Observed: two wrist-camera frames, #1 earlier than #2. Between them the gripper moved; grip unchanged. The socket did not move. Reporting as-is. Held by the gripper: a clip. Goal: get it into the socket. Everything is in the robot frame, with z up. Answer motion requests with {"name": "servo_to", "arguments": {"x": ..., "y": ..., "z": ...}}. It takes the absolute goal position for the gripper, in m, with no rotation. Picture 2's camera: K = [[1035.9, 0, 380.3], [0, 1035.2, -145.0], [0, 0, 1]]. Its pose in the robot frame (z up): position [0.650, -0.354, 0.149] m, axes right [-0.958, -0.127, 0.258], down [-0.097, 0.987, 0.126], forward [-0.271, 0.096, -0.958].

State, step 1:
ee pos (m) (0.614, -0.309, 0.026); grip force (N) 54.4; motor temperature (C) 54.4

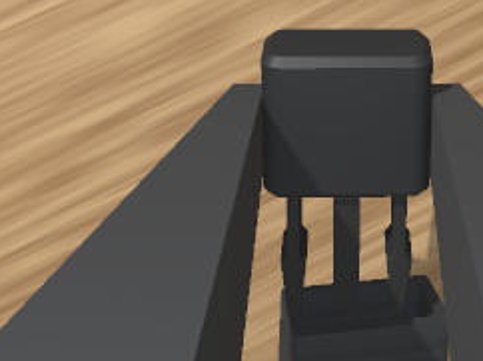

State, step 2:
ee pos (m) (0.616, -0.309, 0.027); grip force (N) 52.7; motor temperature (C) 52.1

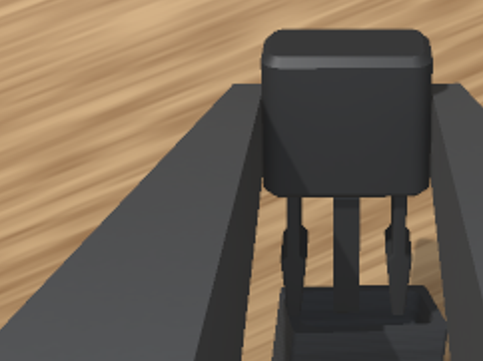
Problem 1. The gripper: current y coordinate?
-0.309 m
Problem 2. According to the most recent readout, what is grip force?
52.7 N
